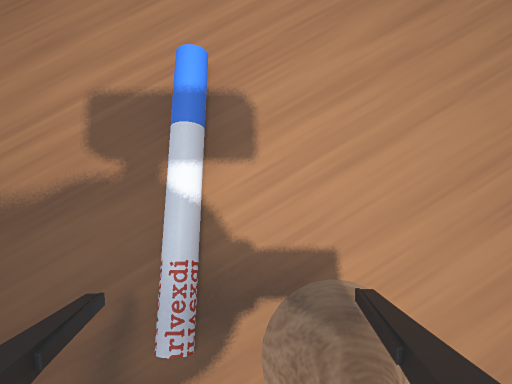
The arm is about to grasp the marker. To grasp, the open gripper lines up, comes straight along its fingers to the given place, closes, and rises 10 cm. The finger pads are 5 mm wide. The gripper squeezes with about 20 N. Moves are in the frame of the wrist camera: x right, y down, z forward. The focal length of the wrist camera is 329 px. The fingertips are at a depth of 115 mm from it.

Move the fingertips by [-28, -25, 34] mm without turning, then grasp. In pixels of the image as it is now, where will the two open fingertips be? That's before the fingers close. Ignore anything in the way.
[78, 219] and [270, 216]

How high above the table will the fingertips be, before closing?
8 mm

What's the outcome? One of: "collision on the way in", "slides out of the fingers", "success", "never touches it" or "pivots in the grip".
success
